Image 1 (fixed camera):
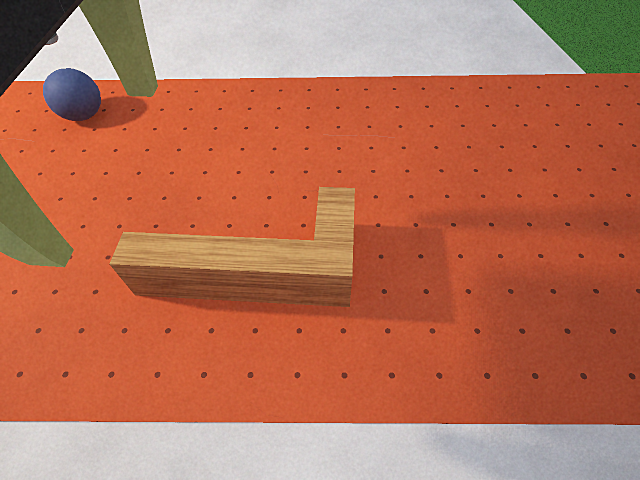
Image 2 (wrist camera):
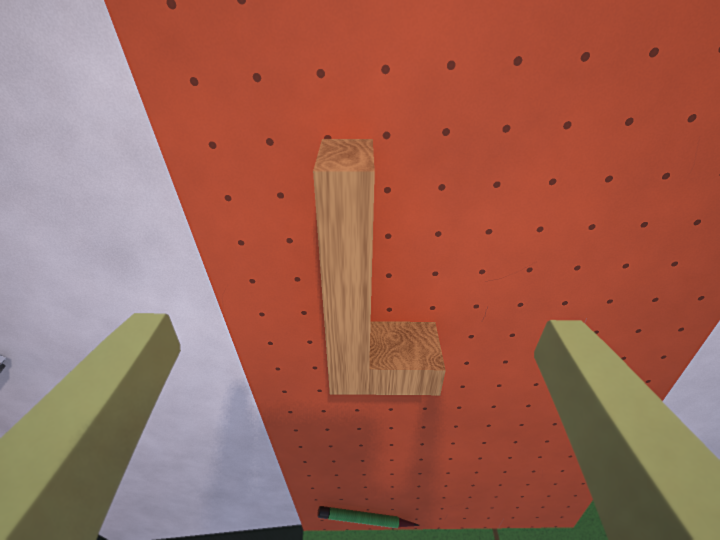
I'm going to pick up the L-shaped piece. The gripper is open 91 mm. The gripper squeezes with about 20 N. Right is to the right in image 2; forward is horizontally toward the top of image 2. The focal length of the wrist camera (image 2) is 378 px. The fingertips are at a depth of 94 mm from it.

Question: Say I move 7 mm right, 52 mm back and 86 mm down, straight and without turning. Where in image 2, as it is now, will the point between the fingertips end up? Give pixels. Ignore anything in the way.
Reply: (373, 281)

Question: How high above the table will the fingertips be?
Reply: 7 mm

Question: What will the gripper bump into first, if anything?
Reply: Nothing

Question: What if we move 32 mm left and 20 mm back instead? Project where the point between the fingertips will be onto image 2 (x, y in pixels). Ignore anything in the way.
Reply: (245, 381)

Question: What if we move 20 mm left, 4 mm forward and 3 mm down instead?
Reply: (276, 314)

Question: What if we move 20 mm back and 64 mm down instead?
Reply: (360, 255)

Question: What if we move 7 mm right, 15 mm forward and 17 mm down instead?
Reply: (383, 245)
